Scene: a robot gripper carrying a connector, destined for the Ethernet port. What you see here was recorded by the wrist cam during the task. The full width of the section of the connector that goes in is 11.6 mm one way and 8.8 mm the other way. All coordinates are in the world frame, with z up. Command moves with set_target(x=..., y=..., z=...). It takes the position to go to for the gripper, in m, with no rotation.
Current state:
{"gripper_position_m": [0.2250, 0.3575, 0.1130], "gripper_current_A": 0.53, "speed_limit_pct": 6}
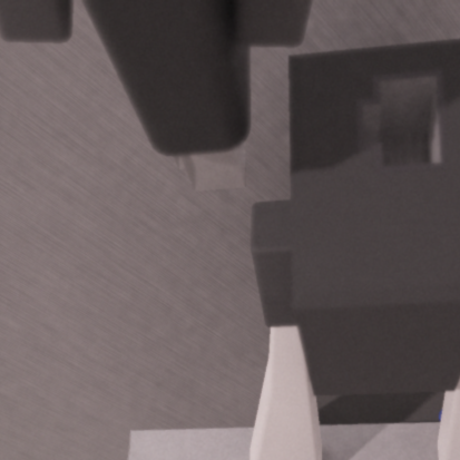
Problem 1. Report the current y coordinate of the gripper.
0.3575 m
